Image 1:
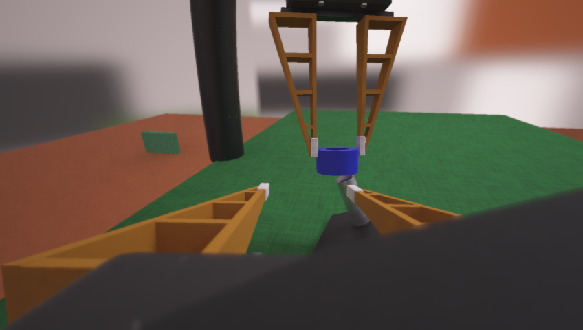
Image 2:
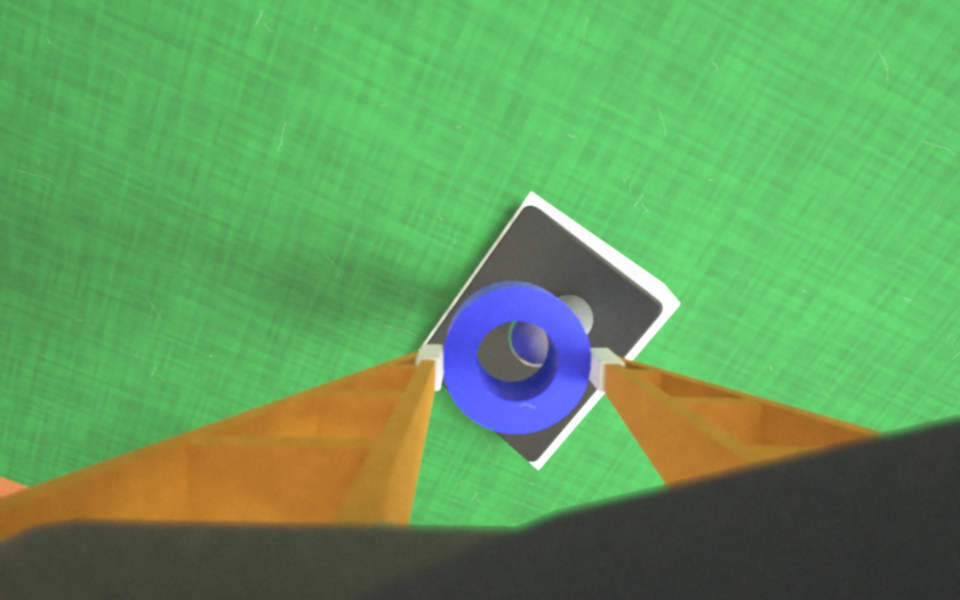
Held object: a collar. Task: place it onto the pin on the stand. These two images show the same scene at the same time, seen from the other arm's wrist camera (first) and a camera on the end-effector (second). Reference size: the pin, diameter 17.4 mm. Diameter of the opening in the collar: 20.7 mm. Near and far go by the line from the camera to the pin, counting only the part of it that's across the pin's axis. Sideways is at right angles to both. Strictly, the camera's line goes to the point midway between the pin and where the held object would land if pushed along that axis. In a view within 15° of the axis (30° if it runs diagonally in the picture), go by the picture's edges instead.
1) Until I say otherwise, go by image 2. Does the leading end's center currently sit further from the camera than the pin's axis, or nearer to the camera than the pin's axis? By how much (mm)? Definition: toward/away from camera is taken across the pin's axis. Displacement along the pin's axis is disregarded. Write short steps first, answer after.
Image 2: leading end at (511, 346), pin at (535, 338)
Image 1: leading end at (337, 171), pin at (344, 177)
Let g be the gap along the axis, d the offset away from image 2's camera, and s the offset downward in image 2
s ≈ -1.6 mm
In image 2 it looks 6.8 mm out along the axis: 0.31 g + 0.95 d + 0.01 s = 6.8
In image 1 it looks 6.8 mm out along the axis: 0.95 g - 0.23 d - 0.21 s = 6.8
Solving: g = 7.9 mm, d = 4.6 mm
So: 4.6 mm further

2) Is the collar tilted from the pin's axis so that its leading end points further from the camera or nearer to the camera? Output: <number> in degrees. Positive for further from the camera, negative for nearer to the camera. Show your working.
Leading end at (511, 346)
20 mm back along its center line: (516, 361)
If it were straight, that would be at (488, 359)
The difference has a component of 22.3 px nearer to the camera
At about 3.68 px/mm, that's 22.3 / 3.68 = 6.1 mm
Its rear end leans asin(6.1 / 20) = 18° that way, so its leading end points further from the camera
So: 18

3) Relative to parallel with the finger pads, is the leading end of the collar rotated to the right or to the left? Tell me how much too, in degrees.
0 deg

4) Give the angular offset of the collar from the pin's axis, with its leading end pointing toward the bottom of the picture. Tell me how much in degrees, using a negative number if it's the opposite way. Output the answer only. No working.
-12
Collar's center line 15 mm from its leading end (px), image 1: (337, 155)
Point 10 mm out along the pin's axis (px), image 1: (340, 167)
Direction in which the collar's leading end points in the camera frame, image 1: [0.03, 0.99, 0.16]
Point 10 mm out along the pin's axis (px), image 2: (525, 344)
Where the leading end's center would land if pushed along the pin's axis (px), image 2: (519, 341)
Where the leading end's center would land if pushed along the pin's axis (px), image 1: (340, 179)

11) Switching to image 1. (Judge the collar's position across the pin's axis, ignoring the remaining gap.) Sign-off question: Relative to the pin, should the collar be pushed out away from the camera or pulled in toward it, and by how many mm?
Out away from the camera, 2.3 mm

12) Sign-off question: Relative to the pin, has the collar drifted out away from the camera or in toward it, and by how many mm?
In toward the camera, 2.3 mm
